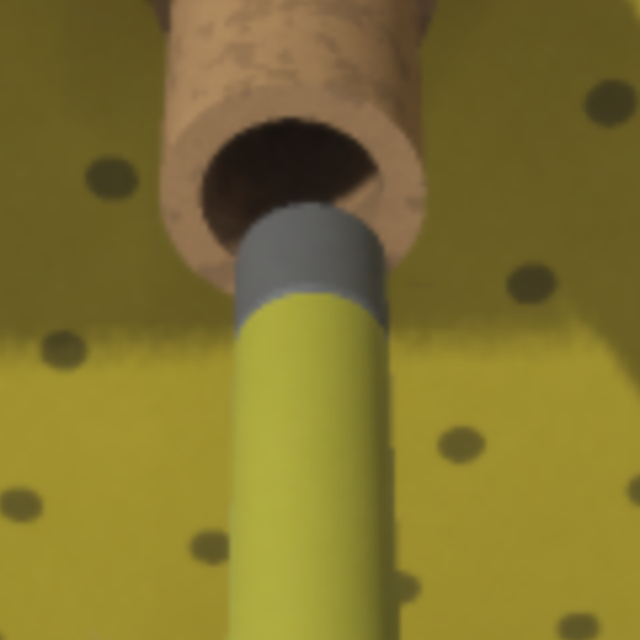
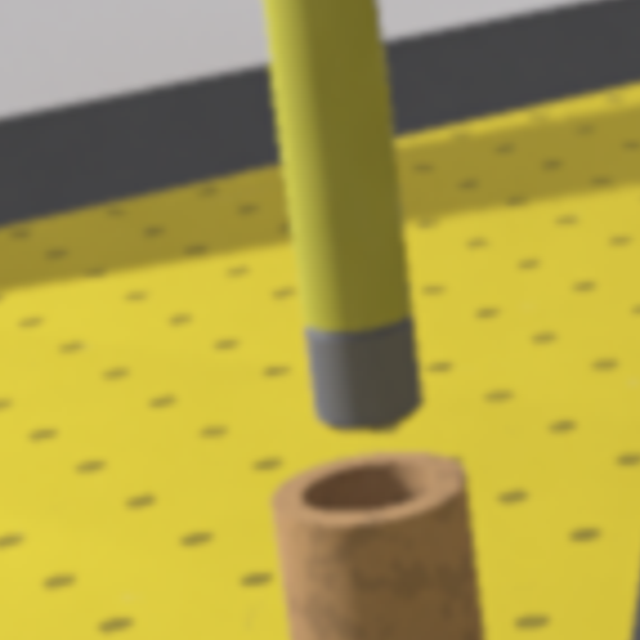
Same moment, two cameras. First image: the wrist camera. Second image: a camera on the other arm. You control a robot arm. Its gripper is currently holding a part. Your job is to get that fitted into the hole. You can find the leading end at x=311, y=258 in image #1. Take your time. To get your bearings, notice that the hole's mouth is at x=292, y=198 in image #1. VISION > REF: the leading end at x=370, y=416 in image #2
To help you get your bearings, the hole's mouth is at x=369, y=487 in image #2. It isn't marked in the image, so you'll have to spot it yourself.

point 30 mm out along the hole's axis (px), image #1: x=290, y=464
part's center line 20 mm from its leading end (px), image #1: x=312, y=439
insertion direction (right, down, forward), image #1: [0.00, -0.78, 0.63]
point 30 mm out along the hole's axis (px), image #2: x=333, y=207
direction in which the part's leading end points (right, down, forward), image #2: [0.05, 0.96, 0.28]
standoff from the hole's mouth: 7.2 mm
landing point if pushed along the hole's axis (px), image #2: x=379, y=482
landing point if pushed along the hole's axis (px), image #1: x=311, y=199
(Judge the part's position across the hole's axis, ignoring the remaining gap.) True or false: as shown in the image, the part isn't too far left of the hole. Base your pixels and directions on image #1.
True
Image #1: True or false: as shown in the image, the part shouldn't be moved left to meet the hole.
False
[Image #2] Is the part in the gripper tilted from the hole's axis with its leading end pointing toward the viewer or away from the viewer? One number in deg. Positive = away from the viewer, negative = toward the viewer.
0
